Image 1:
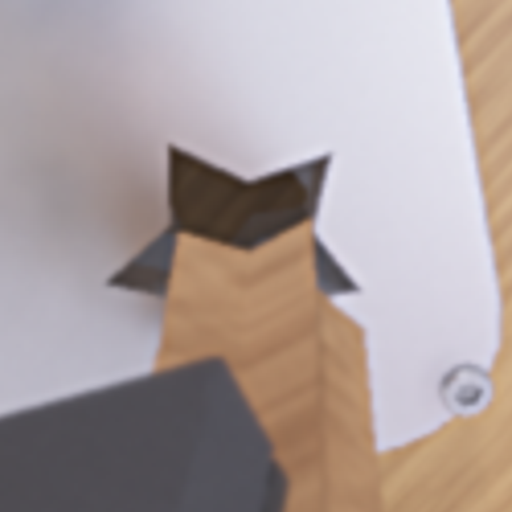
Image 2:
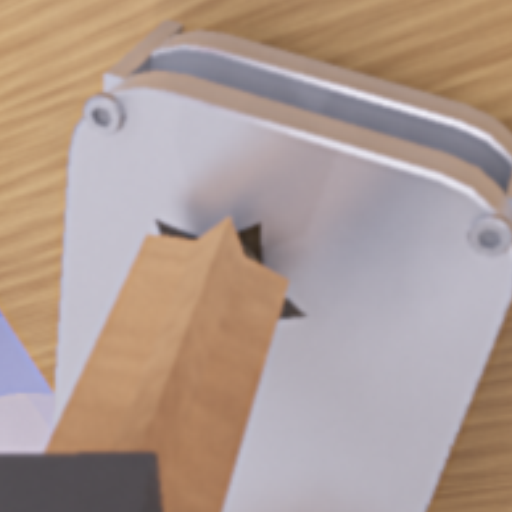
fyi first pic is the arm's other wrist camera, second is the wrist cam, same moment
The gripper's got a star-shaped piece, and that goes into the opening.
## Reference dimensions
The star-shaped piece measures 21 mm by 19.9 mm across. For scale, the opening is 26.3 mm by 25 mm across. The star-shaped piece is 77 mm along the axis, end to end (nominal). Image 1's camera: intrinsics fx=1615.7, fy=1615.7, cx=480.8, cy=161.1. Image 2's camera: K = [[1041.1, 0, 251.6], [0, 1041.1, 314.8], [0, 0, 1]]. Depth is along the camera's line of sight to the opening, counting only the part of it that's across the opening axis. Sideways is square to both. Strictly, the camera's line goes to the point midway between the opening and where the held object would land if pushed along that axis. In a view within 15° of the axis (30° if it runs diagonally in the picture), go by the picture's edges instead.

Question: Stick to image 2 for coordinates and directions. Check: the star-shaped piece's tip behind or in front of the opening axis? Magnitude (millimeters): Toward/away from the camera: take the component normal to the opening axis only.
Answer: 4.6 mm in front
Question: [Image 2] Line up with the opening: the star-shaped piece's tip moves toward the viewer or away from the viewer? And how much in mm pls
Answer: 4.6 mm away
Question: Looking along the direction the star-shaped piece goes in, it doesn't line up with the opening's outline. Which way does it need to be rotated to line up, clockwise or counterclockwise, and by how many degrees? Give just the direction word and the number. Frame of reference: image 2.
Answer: clockwise 12.5
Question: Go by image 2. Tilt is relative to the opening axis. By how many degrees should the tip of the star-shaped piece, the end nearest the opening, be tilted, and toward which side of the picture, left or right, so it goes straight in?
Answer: 8.3° to the right
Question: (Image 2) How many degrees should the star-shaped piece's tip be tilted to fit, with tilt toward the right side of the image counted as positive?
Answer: 8.3°
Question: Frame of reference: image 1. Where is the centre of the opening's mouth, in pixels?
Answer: (240, 249)
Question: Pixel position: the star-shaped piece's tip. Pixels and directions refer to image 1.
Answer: (257, 304)
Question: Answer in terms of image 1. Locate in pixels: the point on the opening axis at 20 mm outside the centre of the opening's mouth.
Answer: (264, 346)
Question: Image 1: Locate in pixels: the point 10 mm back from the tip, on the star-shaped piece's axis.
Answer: (255, 347)
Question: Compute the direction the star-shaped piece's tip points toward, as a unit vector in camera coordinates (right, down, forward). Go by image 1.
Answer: [-0.11, -0.33, 0.94]
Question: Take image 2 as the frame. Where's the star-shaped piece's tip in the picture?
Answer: (214, 269)
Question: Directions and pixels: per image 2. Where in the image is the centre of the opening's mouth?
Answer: (219, 286)
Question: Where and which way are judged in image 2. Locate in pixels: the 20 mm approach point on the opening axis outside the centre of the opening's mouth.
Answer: (168, 367)
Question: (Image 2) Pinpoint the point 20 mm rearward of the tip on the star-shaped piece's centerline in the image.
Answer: (178, 366)
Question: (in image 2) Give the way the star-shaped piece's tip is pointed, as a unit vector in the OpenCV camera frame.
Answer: [0.21, -0.66, 0.73]
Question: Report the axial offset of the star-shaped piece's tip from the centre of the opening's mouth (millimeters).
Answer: 2.9
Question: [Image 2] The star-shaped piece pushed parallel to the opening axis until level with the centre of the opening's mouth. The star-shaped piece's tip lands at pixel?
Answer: (221, 259)
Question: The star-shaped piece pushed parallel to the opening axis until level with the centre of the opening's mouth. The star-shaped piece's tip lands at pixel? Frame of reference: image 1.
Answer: (253, 291)
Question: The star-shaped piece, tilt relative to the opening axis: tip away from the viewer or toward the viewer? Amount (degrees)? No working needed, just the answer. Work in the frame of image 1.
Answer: 5.2° away
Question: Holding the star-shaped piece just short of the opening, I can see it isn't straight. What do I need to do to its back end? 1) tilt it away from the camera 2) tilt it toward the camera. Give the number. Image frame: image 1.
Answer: 1
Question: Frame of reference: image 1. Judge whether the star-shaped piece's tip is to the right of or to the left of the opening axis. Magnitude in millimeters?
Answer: 0.3 mm right
